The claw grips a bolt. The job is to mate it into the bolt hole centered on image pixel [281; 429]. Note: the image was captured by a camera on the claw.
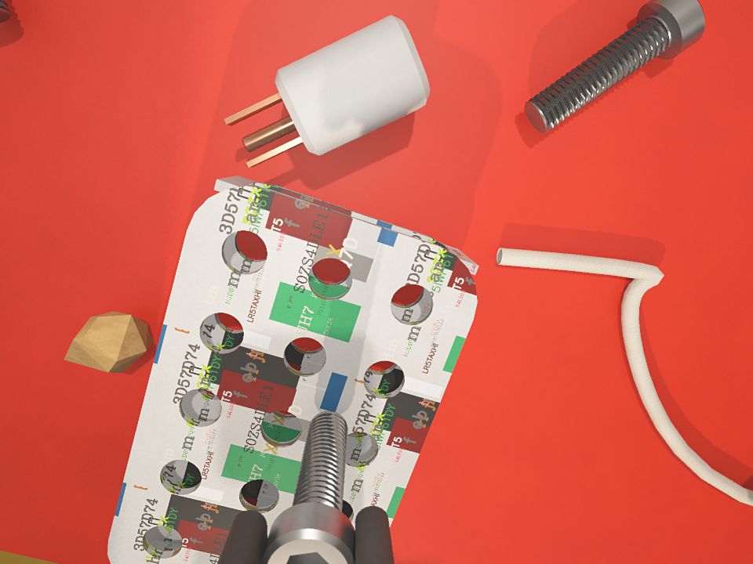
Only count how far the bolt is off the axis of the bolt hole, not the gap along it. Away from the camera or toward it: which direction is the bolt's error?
Toward the camera.
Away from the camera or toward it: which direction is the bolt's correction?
Away from the camera.
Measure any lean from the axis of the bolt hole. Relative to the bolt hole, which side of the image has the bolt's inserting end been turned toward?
Right
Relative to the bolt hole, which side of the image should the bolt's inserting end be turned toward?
Left
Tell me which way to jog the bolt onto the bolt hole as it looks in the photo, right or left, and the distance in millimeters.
Left, 14 millimeters
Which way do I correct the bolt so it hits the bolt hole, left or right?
left
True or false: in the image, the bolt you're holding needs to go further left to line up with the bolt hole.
True
